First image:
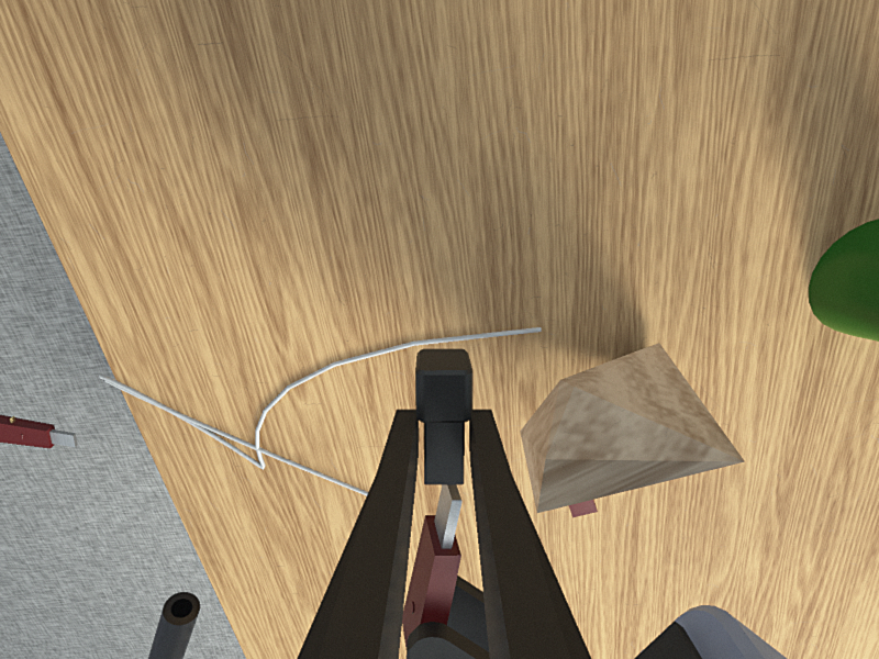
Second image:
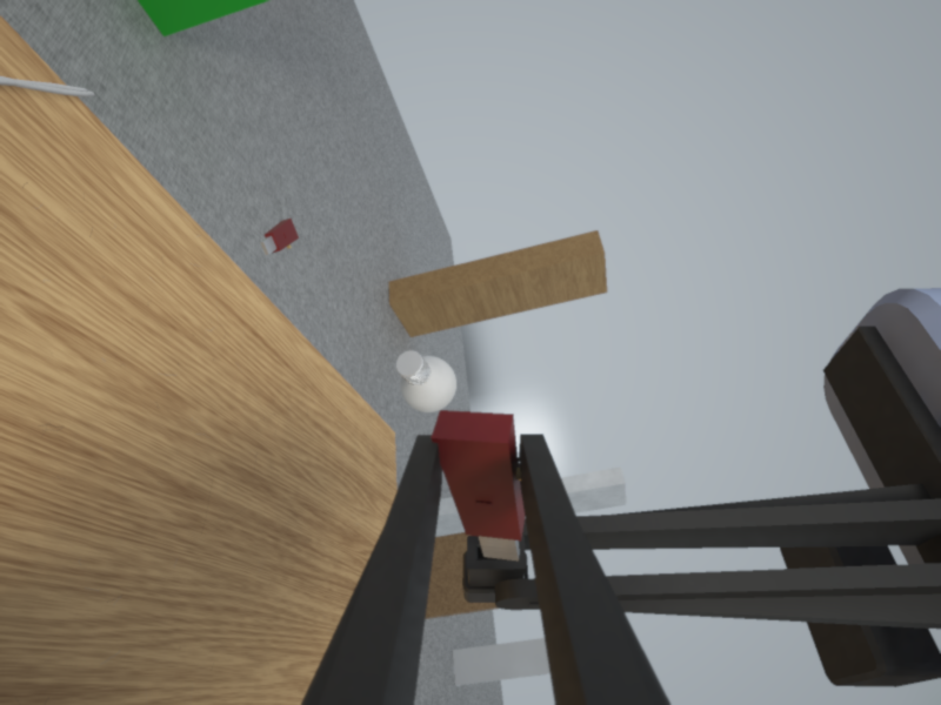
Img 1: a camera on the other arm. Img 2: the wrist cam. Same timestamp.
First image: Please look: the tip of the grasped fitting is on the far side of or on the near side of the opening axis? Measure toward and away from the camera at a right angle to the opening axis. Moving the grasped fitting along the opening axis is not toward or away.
Near side

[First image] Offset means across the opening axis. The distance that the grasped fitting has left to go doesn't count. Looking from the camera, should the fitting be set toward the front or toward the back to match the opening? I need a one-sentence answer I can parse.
It should be set toward the back.

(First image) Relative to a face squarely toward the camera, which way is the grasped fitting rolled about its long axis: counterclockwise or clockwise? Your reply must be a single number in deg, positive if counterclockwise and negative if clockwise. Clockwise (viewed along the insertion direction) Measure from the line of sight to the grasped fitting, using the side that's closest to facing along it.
-21

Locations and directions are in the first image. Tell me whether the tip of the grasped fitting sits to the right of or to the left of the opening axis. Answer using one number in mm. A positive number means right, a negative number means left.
2

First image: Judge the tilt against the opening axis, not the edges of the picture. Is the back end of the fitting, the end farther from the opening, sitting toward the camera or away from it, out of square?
Away from it

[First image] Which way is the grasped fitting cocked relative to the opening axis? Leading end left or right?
Right

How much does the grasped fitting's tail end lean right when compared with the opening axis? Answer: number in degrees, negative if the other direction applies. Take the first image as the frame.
-10

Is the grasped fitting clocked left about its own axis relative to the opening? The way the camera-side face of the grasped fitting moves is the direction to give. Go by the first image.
No

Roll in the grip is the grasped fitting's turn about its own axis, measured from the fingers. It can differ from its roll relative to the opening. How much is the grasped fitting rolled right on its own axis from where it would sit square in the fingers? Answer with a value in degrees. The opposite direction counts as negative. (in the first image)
12
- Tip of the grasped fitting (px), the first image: x=452, y=487
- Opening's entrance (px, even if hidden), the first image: x=443, y=467
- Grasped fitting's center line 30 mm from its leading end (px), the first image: x=429, y=594
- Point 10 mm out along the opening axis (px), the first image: x=443, y=510
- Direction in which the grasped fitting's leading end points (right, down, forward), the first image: [0.17, -0.92, -0.34]
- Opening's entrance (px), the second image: x=496, y=551
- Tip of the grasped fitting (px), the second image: x=502, y=554
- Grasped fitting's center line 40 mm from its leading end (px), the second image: x=477, y=446
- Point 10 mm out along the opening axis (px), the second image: x=496, y=536
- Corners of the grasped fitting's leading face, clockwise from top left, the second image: x=486, y=548, x=519, y=552, x=518, y=560, x=485, y=556
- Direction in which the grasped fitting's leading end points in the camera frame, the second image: [0.15, 0.74, 0.65]
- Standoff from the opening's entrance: 4 mm
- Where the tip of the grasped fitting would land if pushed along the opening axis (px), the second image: x=501, y=560
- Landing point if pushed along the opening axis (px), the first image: x=452, y=470

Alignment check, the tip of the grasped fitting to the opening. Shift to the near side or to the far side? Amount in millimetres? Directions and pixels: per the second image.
Far side, 2 mm

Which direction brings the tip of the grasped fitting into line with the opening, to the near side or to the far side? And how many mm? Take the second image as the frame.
Far side, 2 mm
